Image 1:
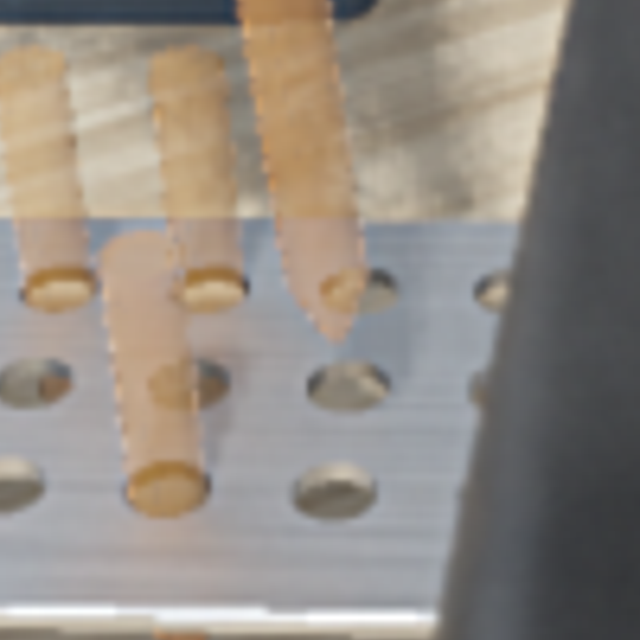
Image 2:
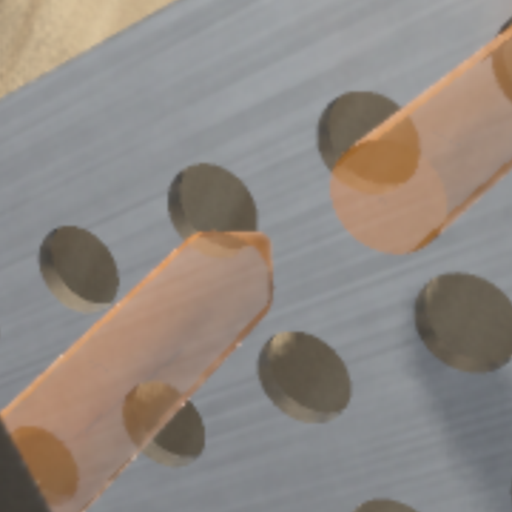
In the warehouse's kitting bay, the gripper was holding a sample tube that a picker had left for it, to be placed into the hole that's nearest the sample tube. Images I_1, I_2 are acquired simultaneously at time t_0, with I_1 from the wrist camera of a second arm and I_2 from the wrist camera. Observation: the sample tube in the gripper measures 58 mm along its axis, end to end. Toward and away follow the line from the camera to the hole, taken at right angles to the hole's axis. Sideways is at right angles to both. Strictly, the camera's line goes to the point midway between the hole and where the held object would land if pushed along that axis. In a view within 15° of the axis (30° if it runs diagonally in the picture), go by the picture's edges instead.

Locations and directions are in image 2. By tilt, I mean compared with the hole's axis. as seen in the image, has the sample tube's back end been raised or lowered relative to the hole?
it's been lowered.
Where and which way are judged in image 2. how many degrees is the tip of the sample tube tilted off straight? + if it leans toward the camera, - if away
-4°
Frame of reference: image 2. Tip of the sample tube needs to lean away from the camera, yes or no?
No
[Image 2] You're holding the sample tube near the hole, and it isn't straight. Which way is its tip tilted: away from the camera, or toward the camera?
away
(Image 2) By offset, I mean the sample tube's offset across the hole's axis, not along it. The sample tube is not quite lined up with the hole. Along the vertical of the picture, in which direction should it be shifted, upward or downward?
Upward
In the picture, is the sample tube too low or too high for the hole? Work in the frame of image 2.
It's too low in the picture.
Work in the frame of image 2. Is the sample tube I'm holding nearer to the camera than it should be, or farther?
It's farther than it should be.
